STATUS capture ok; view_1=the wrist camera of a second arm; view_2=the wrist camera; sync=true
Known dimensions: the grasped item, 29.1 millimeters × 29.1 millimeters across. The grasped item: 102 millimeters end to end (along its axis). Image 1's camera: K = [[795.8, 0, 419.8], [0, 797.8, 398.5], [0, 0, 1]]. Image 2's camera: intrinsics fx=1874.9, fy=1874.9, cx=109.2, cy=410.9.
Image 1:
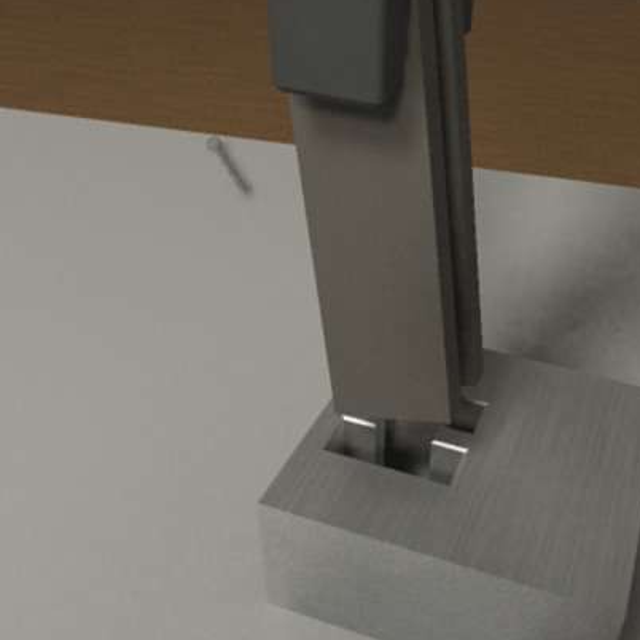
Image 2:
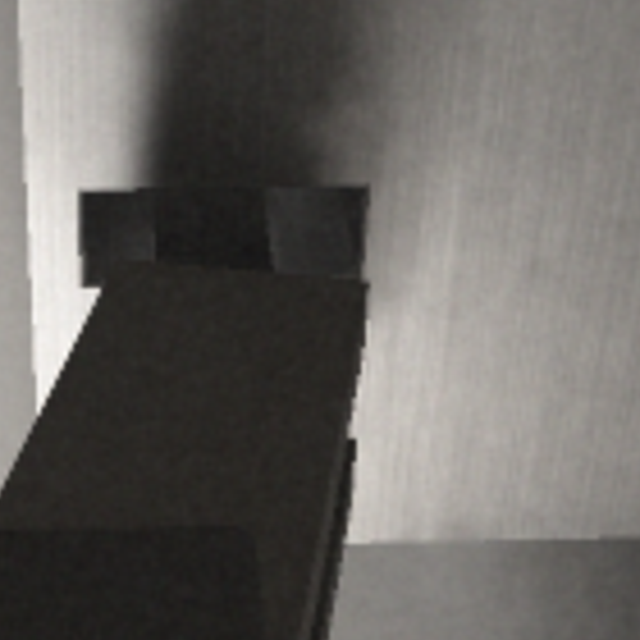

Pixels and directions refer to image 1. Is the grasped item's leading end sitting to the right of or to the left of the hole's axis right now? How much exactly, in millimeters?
right, 0.5 mm

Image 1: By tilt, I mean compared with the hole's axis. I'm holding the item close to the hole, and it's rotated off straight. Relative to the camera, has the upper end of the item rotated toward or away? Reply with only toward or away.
away

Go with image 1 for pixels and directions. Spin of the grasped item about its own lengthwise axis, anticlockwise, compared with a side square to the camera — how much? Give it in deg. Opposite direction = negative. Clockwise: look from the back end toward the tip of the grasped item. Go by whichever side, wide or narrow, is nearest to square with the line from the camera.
-22

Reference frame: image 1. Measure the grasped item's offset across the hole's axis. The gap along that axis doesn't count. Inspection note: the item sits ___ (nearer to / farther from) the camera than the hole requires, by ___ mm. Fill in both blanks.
Nearer to, 2.2 mm

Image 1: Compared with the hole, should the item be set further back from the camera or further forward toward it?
Further back

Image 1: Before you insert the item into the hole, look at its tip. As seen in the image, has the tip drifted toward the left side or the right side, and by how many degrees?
The right side, 9 degrees

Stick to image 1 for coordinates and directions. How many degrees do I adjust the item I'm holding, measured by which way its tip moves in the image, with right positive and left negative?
-9°

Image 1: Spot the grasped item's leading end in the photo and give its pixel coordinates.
(412, 392)

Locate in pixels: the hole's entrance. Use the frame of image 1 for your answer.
(408, 425)

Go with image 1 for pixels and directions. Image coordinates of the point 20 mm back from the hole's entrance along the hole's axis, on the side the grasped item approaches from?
(412, 363)

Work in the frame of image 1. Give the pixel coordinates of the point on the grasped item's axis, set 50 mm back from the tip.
(392, 189)

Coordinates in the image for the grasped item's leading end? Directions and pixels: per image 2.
(236, 383)

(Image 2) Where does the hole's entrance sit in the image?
(220, 307)

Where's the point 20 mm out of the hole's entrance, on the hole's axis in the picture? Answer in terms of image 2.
(231, 408)

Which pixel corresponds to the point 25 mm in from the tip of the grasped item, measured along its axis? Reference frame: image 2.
(203, 489)

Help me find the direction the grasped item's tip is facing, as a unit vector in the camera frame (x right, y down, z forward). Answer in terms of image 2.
[0.20, -0.47, 0.86]

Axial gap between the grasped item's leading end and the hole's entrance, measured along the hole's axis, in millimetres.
12.7 mm

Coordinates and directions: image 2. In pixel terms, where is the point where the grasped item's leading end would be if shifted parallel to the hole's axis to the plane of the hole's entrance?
(229, 320)

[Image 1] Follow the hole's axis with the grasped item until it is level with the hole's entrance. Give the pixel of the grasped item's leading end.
(409, 430)
